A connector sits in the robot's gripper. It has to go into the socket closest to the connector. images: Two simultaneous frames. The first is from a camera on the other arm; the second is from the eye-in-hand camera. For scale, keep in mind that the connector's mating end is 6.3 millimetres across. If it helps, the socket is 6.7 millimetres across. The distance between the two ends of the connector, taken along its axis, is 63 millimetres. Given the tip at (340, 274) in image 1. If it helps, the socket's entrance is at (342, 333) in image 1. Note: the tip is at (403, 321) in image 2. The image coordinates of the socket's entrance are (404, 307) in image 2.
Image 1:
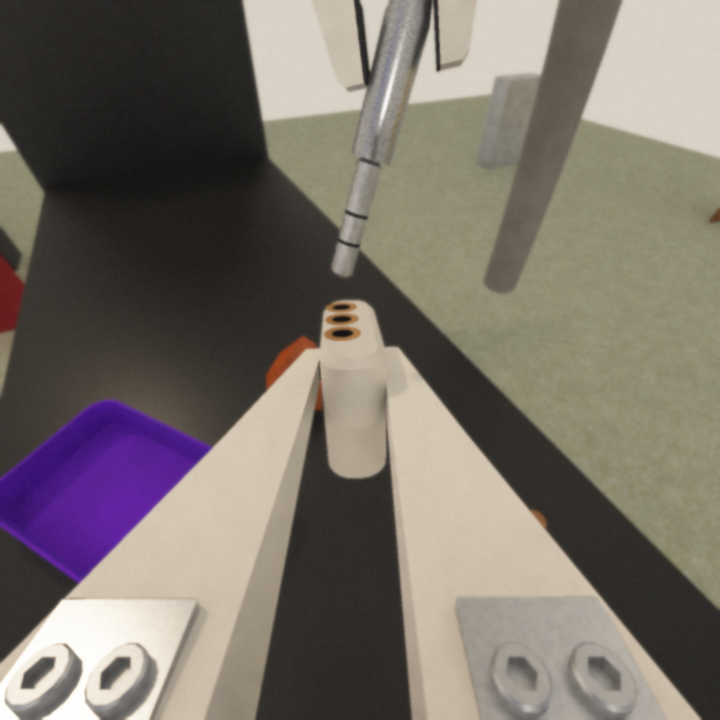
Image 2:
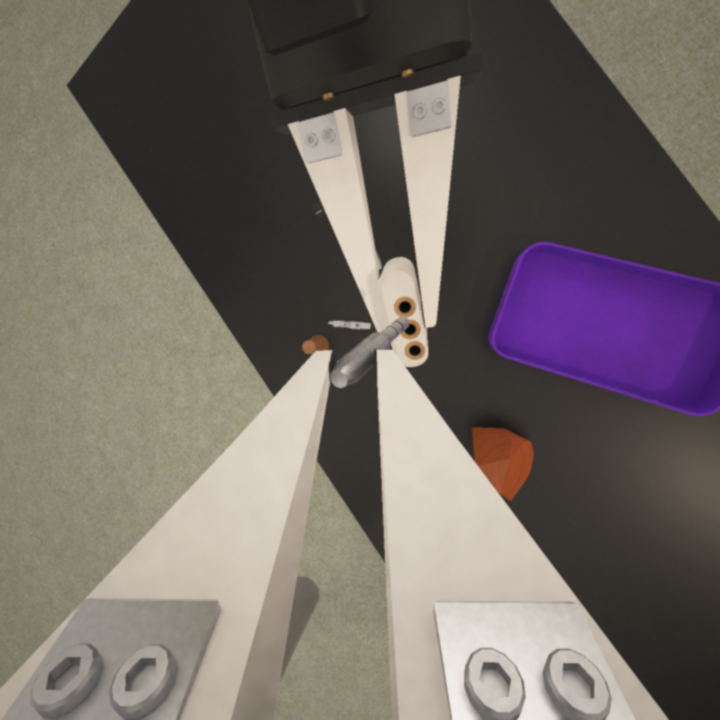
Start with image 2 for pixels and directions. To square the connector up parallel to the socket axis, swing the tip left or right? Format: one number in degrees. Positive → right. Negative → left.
-18.0
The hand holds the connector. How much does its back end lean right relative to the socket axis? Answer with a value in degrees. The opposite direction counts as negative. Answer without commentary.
-18.0
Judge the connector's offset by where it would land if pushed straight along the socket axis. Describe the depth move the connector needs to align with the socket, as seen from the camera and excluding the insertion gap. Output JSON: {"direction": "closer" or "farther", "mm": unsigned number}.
{"direction": "closer", "mm": 1.8}
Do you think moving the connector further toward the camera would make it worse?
No
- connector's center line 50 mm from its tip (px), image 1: (397, 58)
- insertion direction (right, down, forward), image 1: [0.03, 0.89, 0.45]
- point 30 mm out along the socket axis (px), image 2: (402, 327)
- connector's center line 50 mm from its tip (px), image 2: (356, 363)
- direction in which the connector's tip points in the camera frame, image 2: [0.44, -0.39, 0.81]
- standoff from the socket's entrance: 17.8 mm
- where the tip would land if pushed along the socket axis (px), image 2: (404, 310)
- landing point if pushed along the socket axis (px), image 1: (343, 331)
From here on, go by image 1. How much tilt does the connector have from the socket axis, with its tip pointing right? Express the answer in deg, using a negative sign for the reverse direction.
-17.2
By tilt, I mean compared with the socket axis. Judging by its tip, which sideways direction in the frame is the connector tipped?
Left
